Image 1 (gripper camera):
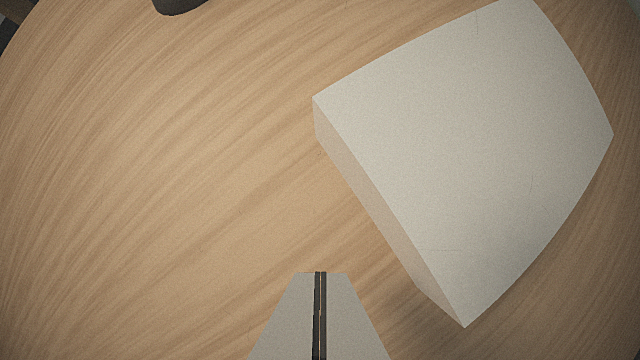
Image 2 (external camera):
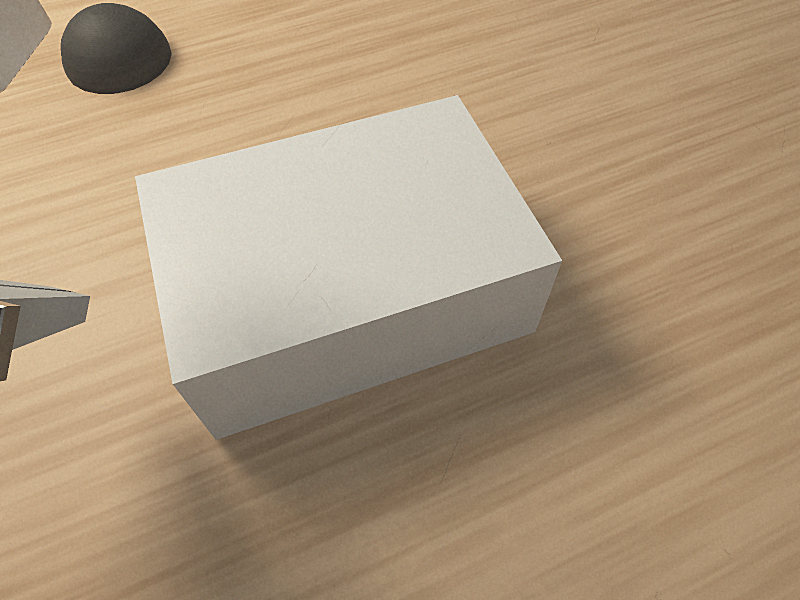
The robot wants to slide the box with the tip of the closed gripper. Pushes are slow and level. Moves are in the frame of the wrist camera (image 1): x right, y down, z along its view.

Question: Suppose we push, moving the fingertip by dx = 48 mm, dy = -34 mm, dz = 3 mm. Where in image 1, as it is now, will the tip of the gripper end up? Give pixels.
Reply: (446, 185)

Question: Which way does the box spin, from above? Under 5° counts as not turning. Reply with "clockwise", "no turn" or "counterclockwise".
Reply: no turn

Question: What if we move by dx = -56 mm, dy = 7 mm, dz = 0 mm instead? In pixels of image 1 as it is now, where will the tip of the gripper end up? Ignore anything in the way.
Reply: (182, 287)
